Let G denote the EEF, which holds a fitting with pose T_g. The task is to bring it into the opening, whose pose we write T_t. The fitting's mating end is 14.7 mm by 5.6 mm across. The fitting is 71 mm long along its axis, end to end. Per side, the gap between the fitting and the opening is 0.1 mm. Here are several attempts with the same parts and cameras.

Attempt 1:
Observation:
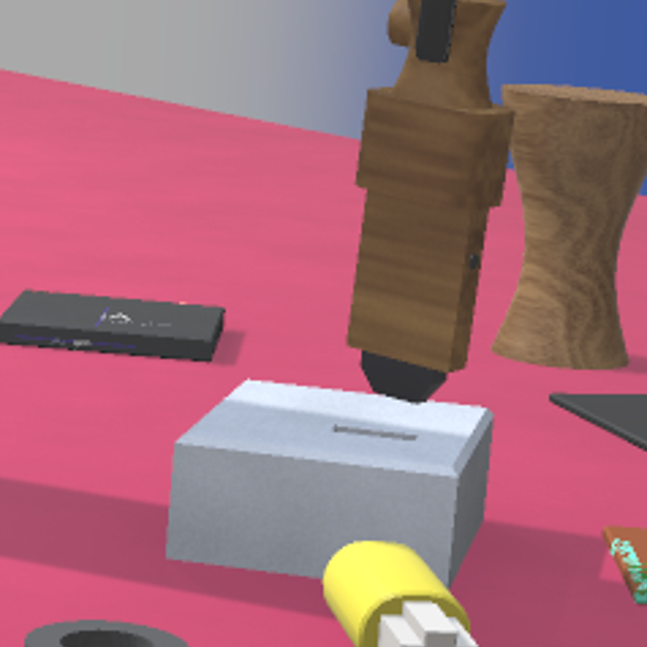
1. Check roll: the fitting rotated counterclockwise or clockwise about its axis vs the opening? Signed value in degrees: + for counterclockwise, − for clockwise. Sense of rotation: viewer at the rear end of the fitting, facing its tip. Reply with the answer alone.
-22.1
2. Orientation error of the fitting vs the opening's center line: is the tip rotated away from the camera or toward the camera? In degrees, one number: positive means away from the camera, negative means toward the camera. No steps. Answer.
2.8
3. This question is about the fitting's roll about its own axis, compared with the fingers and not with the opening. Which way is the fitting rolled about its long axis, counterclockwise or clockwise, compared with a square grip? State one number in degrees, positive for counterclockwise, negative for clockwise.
-22.1
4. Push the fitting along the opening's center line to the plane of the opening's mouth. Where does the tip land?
[396, 435]

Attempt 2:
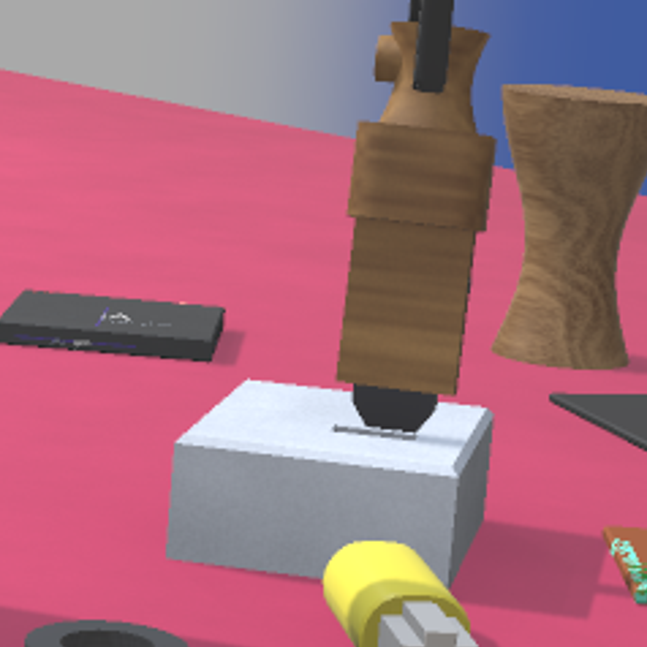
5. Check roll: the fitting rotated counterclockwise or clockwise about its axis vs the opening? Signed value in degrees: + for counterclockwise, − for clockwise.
0.6
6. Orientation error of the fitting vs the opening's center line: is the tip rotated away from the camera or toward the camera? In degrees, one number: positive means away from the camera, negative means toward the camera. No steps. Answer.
-8.9
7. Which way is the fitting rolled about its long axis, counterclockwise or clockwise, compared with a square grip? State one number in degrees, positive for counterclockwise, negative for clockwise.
-12.3
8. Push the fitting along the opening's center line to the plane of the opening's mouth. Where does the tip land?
[390, 434]

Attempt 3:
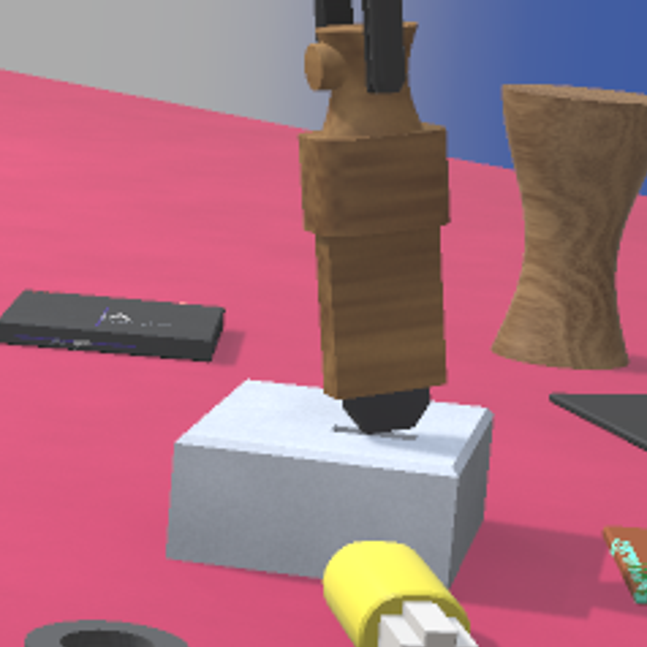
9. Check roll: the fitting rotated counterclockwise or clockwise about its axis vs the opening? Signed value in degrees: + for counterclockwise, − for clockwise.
31.9
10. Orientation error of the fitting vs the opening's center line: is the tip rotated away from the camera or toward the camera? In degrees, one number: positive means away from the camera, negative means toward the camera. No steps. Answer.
1.4
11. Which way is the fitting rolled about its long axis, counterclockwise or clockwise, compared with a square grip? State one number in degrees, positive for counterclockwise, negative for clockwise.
-1.8
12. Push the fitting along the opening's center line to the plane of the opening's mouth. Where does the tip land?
[387, 434]

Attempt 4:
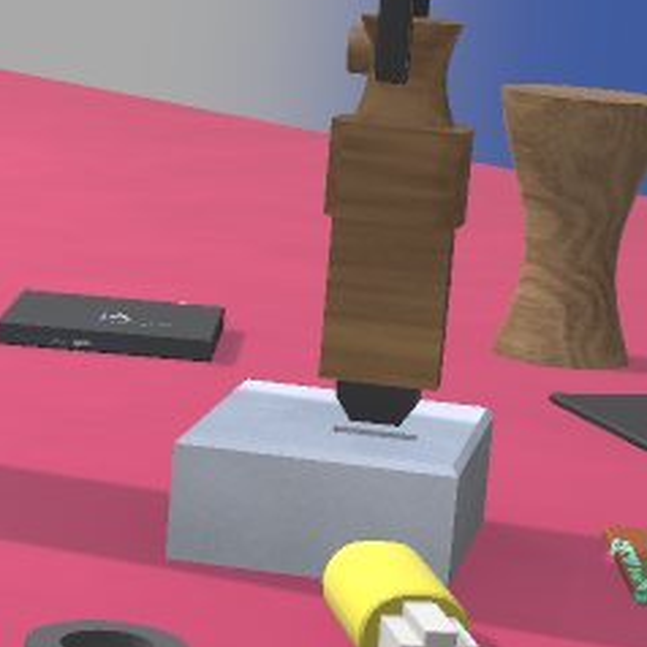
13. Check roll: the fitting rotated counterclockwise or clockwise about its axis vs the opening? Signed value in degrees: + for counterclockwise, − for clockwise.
0.0
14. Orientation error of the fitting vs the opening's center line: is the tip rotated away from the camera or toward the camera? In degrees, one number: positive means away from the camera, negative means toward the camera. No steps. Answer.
0.0
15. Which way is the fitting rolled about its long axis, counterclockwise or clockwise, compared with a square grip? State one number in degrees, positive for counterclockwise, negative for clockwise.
0.0
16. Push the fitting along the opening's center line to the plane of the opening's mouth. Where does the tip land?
[374, 432]

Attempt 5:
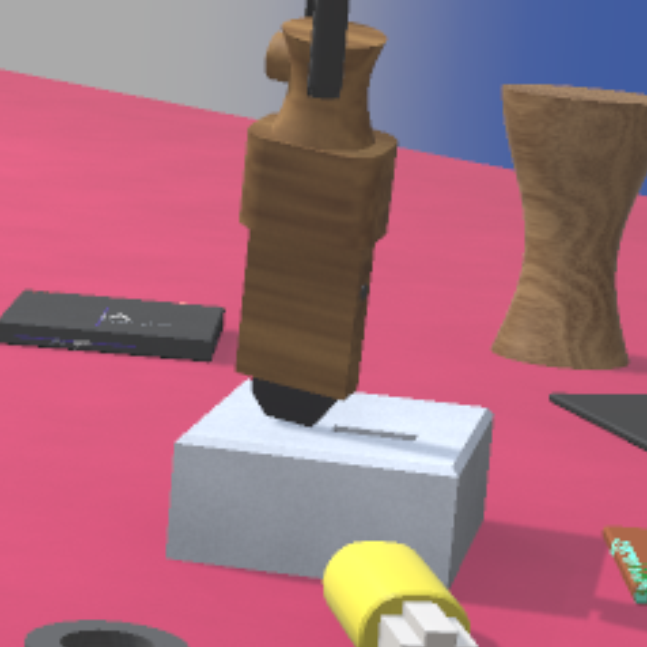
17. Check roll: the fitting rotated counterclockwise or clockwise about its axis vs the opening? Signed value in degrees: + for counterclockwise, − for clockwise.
-11.5
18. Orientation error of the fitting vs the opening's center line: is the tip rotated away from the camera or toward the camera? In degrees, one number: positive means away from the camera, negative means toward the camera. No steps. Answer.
12.1
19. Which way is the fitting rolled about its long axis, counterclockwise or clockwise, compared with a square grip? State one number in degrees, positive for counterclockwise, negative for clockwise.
-25.4
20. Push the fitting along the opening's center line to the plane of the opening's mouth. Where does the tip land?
[291, 423]
